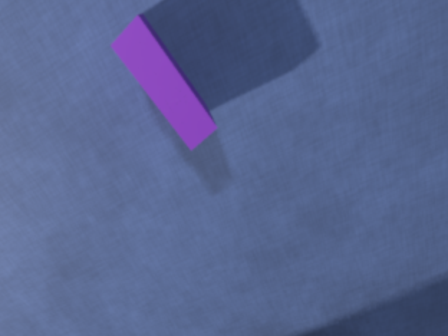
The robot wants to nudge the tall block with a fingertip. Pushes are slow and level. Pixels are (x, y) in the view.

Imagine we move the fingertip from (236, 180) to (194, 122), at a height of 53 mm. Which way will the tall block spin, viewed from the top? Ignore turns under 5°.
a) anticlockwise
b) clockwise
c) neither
c
